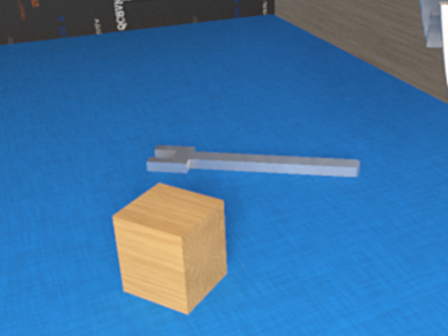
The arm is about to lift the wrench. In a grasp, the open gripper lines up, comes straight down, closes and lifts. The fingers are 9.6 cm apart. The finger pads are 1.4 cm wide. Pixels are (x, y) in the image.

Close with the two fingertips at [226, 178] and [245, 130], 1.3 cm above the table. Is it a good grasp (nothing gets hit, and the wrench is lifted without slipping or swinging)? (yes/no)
no
